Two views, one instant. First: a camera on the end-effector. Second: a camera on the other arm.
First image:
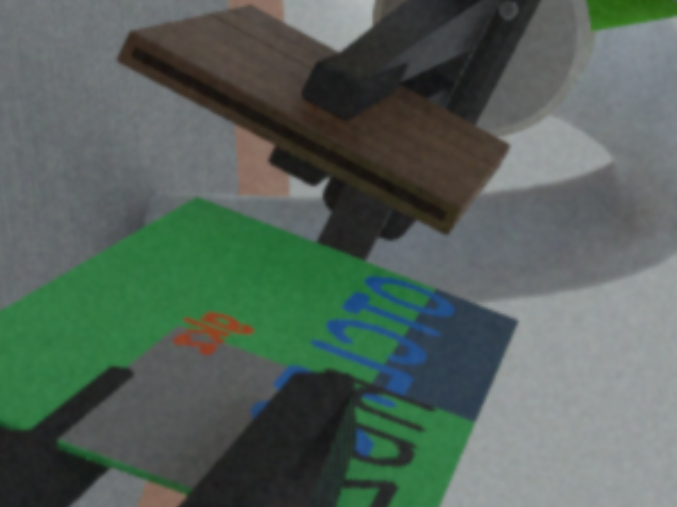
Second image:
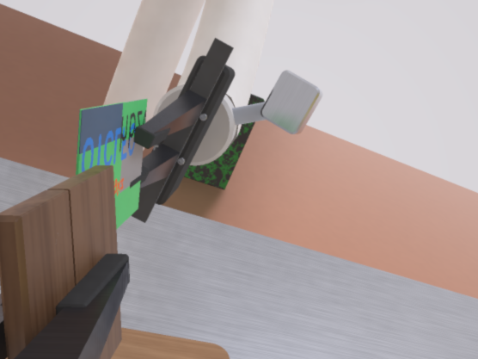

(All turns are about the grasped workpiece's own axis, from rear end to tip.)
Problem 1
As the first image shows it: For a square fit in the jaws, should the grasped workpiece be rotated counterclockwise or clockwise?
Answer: counterclockwise
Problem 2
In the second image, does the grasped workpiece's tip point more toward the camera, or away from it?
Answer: toward
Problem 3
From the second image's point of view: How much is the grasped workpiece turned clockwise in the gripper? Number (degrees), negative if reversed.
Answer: -20
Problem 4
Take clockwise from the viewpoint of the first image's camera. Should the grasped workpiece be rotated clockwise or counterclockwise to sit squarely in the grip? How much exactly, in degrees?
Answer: 20 deg counterclockwise
